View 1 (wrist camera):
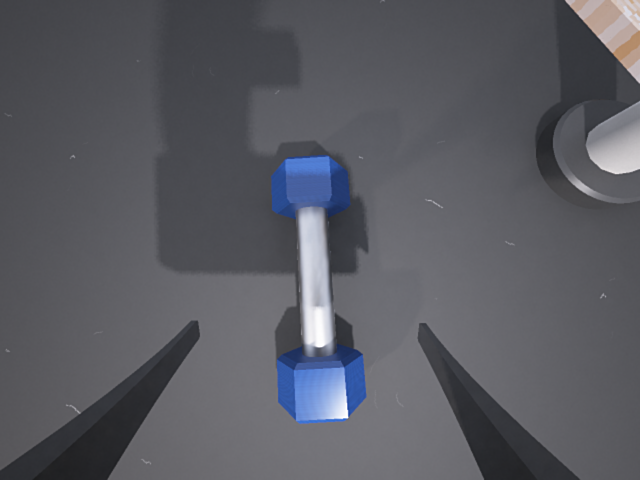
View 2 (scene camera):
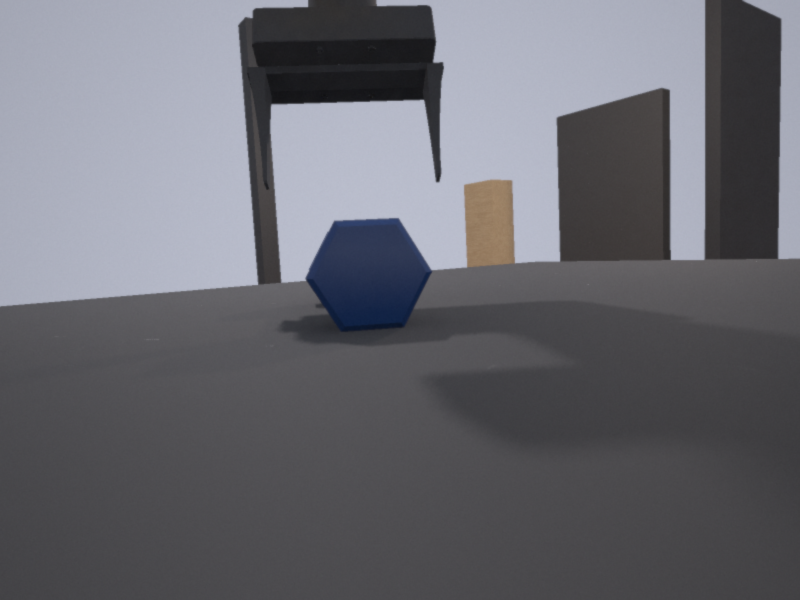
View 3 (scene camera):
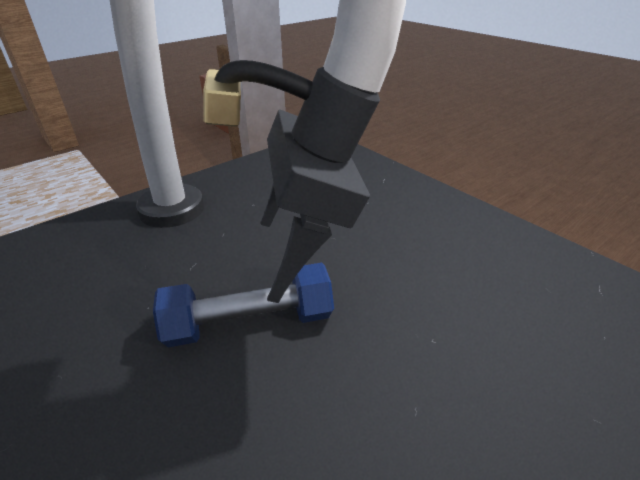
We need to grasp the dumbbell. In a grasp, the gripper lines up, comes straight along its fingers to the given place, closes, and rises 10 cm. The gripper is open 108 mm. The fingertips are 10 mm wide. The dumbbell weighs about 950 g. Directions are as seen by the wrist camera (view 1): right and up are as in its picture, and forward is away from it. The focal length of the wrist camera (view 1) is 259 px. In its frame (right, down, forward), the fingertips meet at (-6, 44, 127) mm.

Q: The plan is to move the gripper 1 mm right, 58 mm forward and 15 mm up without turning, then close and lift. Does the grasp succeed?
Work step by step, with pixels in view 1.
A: Open fingertips: (238, 280) and (389, 281)
Their height above the table: 26 mm
Way in: clear.
The fingers overlap it by 15 mm from their tips.
Width at the pads: 24 mm
Once gripped, the pads press on it about 5° from head-on.
Weight: about 950 g
Center of mass: (315, 278)
The pads can hold that.
Answer: Yes.

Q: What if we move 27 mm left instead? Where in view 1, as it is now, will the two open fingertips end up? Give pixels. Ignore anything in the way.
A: (145, 328) and (363, 330)

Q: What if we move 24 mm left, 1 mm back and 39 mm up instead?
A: (148, 249) and (369, 250)

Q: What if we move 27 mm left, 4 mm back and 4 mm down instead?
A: (140, 338) and (364, 341)

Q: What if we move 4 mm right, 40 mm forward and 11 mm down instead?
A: (233, 324) and (400, 325)

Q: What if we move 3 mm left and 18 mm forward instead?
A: (208, 317) and (400, 319)

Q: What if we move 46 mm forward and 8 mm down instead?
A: (230, 317) and (392, 318)

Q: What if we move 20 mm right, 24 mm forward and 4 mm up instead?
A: (251, 307) and (436, 309)

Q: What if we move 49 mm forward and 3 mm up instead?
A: (232, 298) and (390, 300)
